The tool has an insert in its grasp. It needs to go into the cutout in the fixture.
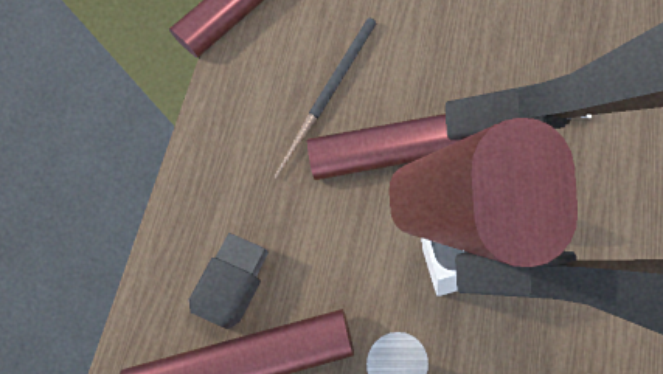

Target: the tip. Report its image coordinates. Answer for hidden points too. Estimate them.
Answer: (415, 199)
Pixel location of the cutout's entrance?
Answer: (451, 245)
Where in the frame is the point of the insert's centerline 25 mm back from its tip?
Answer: (427, 198)
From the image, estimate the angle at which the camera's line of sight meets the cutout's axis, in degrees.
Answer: 15
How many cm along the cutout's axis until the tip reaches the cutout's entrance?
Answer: Hard to tell when looking along the axis: probably 8.30 to 11.50 cm. A side view would settle it.
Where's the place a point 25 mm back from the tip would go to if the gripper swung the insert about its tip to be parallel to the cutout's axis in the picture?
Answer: (413, 173)
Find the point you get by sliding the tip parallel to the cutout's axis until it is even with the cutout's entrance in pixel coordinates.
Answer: (420, 260)
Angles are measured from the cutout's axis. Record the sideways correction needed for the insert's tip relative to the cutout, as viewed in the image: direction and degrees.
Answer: Right, 11°
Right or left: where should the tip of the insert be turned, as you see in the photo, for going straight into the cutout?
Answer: right
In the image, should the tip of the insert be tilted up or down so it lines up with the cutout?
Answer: down
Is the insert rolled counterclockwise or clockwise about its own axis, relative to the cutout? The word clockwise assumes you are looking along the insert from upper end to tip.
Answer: Clockwise
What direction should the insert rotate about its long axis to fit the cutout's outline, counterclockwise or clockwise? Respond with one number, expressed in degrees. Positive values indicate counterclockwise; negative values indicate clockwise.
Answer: 11
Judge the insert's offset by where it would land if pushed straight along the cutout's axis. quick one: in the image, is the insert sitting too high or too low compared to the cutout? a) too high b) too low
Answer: b
